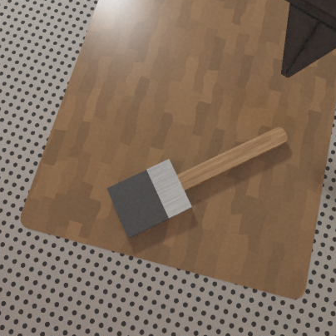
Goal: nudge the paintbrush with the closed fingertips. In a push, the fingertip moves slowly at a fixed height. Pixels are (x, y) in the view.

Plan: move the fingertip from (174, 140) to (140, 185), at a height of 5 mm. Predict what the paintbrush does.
It slides, and turns counterclockwise by about 10° (seen from above).
